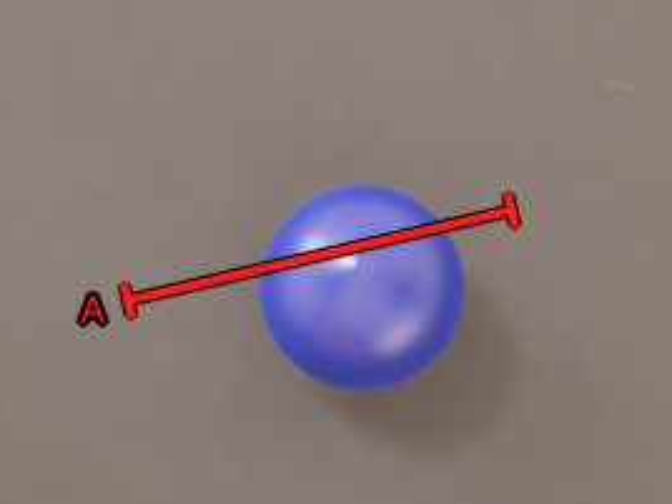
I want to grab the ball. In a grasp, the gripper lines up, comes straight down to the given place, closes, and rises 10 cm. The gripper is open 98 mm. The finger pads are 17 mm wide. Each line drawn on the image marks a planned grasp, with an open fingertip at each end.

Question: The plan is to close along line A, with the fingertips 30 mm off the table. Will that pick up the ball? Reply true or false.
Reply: true
